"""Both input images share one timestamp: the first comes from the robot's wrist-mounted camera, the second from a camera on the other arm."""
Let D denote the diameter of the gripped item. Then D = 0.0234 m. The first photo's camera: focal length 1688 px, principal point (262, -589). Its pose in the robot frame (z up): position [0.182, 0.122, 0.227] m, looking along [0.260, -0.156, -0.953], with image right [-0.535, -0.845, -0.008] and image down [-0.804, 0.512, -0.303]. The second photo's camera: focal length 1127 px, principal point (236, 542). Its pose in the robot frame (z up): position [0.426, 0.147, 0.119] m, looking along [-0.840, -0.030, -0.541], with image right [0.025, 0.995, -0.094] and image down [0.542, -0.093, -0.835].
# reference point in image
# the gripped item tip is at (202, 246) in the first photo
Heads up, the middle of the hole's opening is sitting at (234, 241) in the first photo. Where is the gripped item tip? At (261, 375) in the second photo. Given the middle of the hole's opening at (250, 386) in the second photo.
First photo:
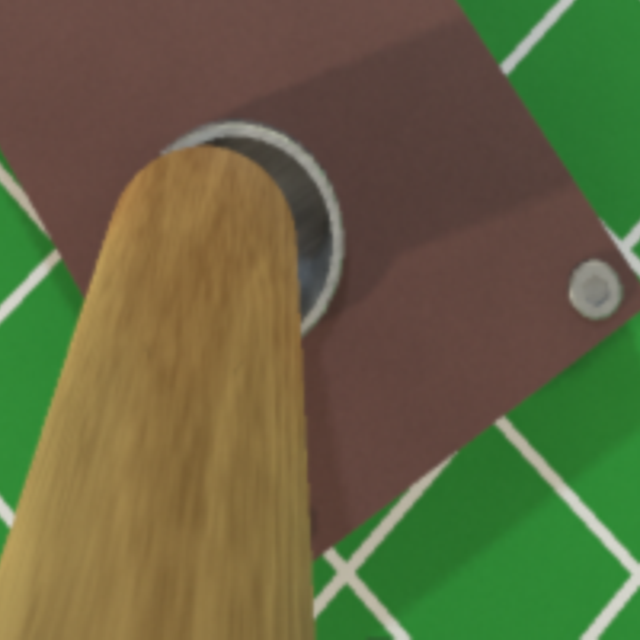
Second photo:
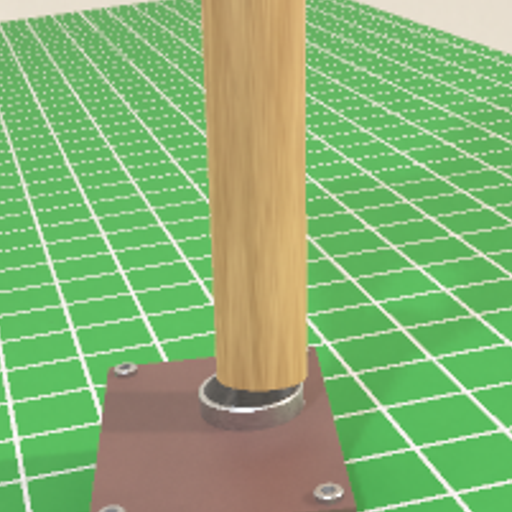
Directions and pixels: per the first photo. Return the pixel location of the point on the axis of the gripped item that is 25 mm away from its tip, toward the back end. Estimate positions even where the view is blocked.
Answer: (192, 315)
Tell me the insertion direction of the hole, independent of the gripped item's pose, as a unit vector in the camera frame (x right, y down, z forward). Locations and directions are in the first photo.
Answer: [0.01, 0.30, 0.95]
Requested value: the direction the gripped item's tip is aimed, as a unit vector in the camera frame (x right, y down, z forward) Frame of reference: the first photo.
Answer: [0.01, 0.18, 0.98]
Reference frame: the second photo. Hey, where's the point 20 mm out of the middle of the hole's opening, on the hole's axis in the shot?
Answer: (243, 314)
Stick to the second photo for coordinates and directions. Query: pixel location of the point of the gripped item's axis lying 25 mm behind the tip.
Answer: (259, 279)
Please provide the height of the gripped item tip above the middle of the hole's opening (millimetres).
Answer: 4
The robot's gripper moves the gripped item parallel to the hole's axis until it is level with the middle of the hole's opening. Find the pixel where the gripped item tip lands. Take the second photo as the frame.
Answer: (263, 388)
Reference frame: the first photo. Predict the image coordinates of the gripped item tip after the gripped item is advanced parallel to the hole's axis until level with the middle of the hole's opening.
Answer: (203, 241)
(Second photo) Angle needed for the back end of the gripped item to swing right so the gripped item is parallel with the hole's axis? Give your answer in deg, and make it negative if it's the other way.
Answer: -4
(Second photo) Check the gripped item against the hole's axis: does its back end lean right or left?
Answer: Right
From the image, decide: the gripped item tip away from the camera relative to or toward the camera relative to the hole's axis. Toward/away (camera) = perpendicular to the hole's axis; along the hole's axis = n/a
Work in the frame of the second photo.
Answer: Toward
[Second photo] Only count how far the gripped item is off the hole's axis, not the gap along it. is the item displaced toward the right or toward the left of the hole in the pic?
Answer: toward the right
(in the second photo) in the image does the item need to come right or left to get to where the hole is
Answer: left
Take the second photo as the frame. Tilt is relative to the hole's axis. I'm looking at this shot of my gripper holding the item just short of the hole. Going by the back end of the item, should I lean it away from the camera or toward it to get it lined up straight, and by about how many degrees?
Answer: Toward the camera, 6°
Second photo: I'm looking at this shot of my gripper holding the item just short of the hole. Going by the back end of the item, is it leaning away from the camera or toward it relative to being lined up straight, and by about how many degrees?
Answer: Away from the camera, 6°
